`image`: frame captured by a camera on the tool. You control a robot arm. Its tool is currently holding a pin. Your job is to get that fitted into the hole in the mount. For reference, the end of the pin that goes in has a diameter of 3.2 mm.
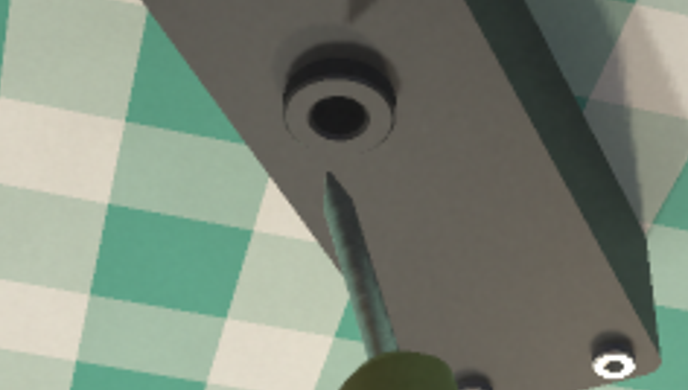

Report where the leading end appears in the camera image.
(328, 172)

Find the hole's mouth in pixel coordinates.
(338, 118)

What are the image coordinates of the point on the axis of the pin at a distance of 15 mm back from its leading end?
(360, 278)

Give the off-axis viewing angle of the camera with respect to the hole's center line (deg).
44

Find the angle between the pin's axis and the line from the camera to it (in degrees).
47

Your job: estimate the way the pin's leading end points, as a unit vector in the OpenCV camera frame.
[-0.25, -0.70, 0.67]

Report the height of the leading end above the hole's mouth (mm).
8

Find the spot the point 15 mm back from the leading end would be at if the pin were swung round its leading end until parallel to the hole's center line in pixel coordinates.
(321, 281)

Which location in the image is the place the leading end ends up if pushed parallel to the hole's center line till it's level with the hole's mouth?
(331, 117)

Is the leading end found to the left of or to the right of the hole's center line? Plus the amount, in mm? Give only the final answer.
1 mm left

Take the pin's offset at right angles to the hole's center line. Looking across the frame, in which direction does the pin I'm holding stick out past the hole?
To the left.

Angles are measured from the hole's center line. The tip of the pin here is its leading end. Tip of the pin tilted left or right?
Left

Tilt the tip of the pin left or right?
Right
